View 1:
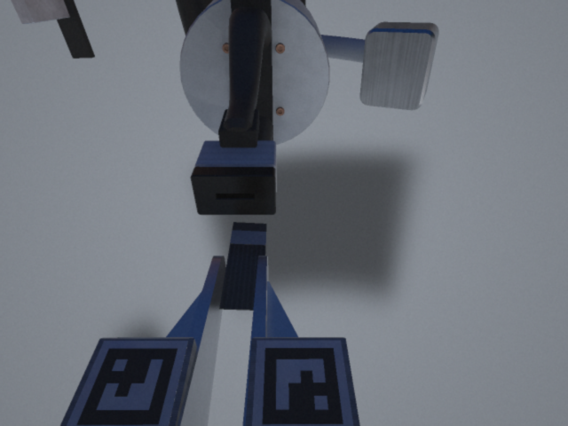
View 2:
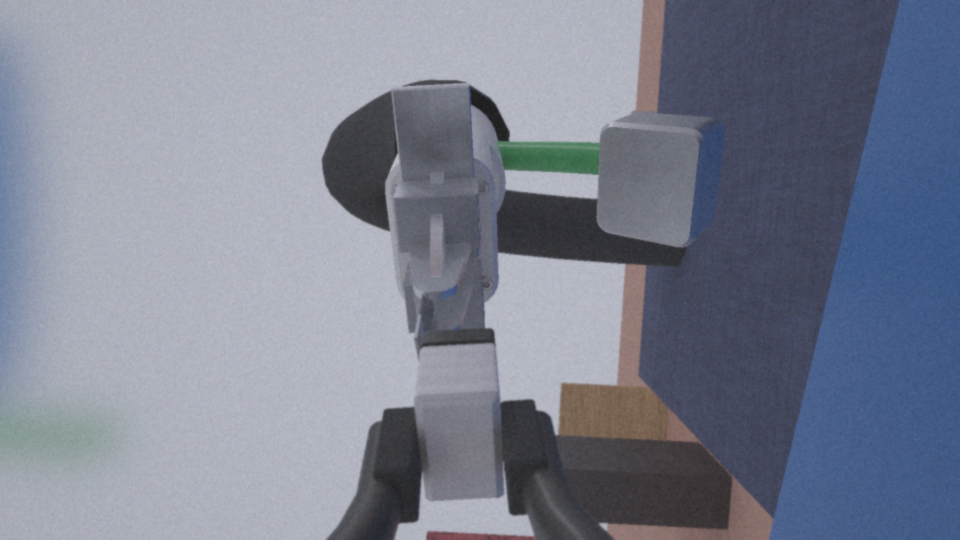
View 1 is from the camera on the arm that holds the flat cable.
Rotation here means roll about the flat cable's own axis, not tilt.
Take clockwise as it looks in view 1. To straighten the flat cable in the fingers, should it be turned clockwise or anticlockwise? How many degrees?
4 degrees anticlockwise
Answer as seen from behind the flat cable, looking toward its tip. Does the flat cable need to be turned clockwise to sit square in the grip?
no
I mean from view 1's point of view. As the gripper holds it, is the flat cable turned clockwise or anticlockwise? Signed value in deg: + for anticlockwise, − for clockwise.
-4
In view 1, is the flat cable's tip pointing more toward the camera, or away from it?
away
